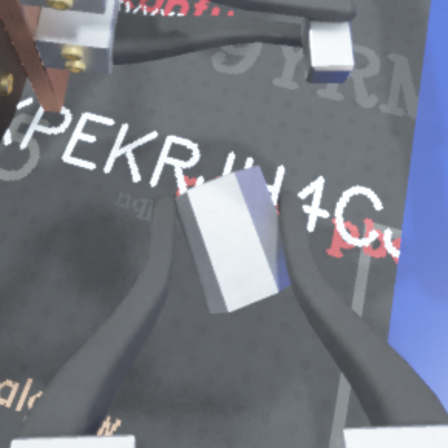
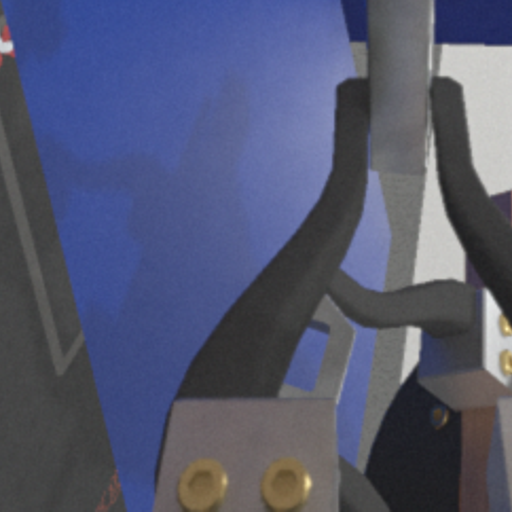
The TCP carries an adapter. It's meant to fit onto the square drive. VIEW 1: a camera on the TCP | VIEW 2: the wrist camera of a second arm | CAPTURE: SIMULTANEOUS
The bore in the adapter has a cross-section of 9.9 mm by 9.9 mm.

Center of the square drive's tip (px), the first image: (329, 76)
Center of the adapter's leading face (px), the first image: (215, 182)
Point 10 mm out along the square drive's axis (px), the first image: (334, 120)
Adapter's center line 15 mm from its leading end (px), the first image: (239, 247)
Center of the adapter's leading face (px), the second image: (293, 348)
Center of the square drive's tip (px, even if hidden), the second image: (399, 152)
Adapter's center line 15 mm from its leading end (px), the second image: (296, 353)
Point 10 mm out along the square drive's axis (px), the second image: (398, 185)
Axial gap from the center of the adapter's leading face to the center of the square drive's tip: 20 mm
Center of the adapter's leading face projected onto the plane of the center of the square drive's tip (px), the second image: (284, 288)
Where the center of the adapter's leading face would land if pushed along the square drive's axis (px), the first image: (214, 99)

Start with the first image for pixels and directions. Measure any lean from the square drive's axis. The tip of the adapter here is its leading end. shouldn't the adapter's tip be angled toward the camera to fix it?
no

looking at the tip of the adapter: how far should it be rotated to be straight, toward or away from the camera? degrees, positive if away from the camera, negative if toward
+8.4°

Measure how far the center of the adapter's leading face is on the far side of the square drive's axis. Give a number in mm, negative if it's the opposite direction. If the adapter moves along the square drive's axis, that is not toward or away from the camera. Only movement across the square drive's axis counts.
+12

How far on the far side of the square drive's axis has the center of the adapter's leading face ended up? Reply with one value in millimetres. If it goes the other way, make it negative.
+12

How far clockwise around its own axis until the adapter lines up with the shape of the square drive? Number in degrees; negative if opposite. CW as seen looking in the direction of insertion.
+9.4

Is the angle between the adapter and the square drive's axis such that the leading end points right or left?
Left

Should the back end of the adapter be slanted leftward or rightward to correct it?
It should be slanted leftward.

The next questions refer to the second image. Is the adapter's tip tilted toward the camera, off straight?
Yes.
